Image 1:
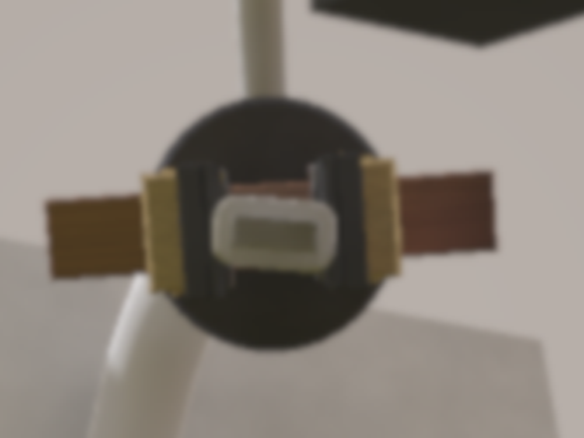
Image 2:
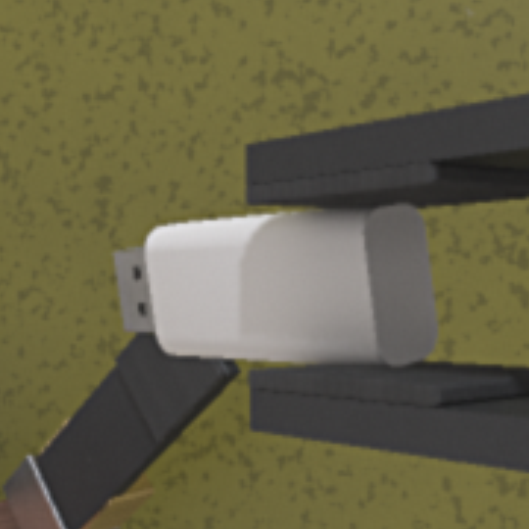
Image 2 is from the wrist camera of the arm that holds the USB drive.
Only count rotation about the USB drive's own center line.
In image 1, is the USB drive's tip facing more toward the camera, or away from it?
toward
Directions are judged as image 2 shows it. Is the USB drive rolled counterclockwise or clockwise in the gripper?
counterclockwise
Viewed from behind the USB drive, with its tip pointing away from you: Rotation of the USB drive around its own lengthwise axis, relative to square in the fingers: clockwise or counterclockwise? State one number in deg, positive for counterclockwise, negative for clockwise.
9
